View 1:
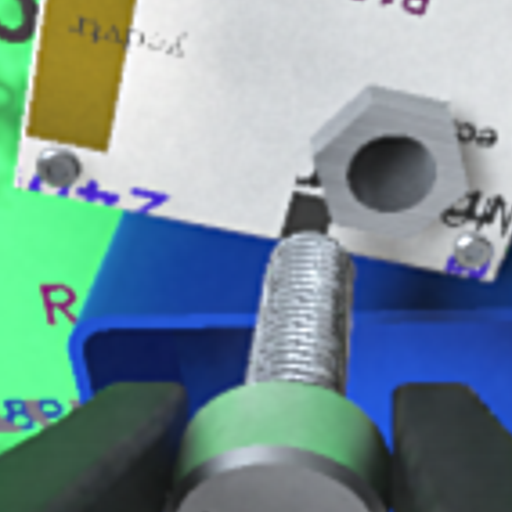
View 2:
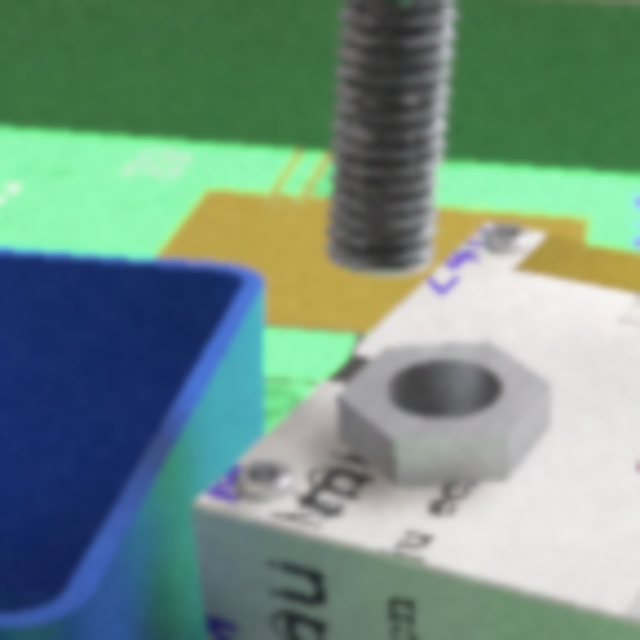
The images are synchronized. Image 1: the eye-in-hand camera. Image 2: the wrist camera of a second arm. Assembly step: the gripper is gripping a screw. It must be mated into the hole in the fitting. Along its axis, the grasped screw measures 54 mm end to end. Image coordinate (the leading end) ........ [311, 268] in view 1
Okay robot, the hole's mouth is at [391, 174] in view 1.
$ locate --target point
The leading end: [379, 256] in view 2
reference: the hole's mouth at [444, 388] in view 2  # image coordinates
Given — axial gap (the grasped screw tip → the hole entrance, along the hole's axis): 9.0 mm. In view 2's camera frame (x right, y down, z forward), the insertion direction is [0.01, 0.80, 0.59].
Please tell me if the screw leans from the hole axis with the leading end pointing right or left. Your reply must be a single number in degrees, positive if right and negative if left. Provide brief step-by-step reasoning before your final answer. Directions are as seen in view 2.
Leading end at [379, 256]
20 mm back along its center line: [392, 74]
If it were straight, that would be at [371, 79]
The difference has a component of 21.5 px right
At about 9.79 px/mm, that's 21.5 / 9.79 = 2.2 mm
Its back end leans asin(2.2 / 20) = 6° that way, so its leading end points left
Final answer: -6
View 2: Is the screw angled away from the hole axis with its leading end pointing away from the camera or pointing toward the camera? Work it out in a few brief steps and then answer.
Leading end at [379, 256]
20 mm back along its center line: [392, 74]
If it were straight, that would be at [371, 79]
The difference has a component of 6.4 px away from the camera
At about 3.62 px/mm, that's 6.4 / 3.62 = 1.8 mm
Its back end leans asin(1.8 / 20) = 5° that way, so its leading end points toward the camera
Final answer: Toward
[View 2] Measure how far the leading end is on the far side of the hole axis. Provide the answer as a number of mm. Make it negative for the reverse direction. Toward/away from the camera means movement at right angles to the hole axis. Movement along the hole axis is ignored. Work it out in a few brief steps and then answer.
View 2: leading end at [379, 256], hole at [444, 388]
View 1: leading end at [311, 268], hole at [391, 174]
Let g be the gap along the axis, d the offset away from view 2's camera, and s the offset to the right in view 2
s ≈ -6.5 mm
In view 2 it looks 14.4 mm out along the axis: 0.86 g + 0.51 d + 0.01 s = 14.4
In view 1 it looks -13.1 mm across the axis (right is positive): -1.0 d - 0.02 s = -13.1
Solving: g = 9.0 mm, d = 13.2 mm
Final answer: 13.2
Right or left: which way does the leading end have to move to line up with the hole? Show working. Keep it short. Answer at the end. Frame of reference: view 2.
Leading end at [379, 256], hole at [444, 388]
Gap along the axis ≈ 9.0 mm
Pushed straight in, it lands at [382, 329]
Its miss has a component of 60.0 px left
Scale that way ≈ 9.24 px/mm
Offset = 60.0 / 9.24 = 6.5 mm
Final answer: Right
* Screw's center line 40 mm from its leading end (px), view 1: [287, 453]
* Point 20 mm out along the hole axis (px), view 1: [407, 256]
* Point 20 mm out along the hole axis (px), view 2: [440, 214]
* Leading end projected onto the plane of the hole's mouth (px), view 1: [308, 232]
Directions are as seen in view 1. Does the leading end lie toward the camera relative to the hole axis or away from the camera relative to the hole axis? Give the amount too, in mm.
Away, 7.6 mm
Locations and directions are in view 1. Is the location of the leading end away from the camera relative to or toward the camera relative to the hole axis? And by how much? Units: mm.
Away, 7.6 mm
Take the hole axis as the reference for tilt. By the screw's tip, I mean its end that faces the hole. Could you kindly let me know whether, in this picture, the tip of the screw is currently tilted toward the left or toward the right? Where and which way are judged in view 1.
The tip is tilted toward the right.
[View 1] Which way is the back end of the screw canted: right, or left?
It's canted left.
